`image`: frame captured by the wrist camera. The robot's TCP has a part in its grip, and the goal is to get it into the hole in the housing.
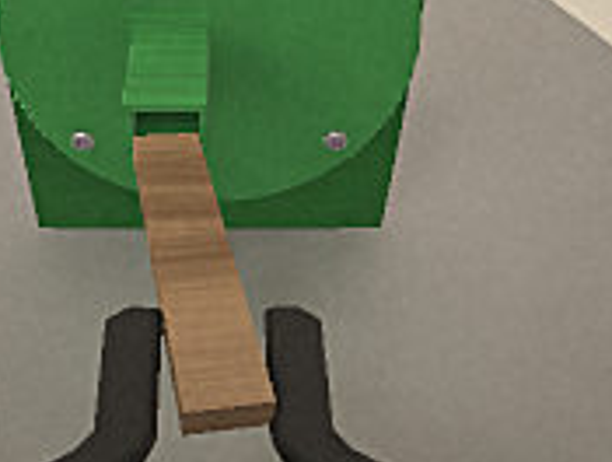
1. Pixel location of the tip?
[165, 146]
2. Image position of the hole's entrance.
[165, 125]
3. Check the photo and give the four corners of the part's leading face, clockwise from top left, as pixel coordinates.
[133, 136], [197, 132], [196, 155], [133, 159]
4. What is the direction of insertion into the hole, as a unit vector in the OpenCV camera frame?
[-0.01, -0.60, 0.80]
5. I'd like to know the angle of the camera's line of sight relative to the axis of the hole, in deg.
40
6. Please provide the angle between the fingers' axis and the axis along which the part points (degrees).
12
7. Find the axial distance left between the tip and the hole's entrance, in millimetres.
11.5
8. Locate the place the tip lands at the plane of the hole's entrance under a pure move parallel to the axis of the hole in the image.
[168, 103]
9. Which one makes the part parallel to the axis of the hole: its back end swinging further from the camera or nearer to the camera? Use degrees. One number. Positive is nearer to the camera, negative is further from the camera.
-7
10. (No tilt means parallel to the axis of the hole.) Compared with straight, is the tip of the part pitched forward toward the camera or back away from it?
The tip is pitched back away from the camera.
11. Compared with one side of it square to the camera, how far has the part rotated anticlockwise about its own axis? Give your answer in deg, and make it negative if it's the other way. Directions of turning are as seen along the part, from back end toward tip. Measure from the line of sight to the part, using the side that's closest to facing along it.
-11
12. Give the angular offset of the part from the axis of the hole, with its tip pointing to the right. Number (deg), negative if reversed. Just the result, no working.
-10
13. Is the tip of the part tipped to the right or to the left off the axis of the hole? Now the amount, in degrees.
10 degrees left
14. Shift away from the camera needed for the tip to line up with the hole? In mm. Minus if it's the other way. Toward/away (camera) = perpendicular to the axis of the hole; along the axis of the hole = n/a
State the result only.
+5.0
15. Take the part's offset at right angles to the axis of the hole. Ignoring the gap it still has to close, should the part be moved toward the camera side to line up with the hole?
No
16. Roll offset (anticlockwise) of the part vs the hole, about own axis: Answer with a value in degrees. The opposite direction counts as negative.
-4
